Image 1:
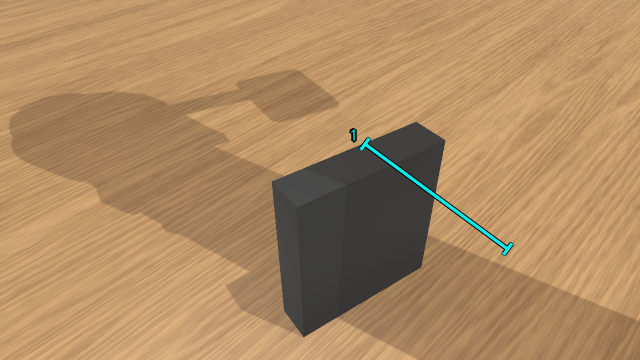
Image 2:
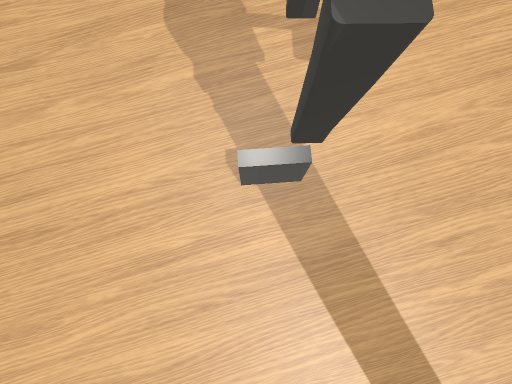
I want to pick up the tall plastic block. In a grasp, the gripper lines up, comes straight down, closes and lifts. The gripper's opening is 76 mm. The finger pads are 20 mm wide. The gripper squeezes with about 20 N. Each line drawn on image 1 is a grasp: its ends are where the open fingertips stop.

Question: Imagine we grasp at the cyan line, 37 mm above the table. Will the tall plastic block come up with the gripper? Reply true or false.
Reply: true
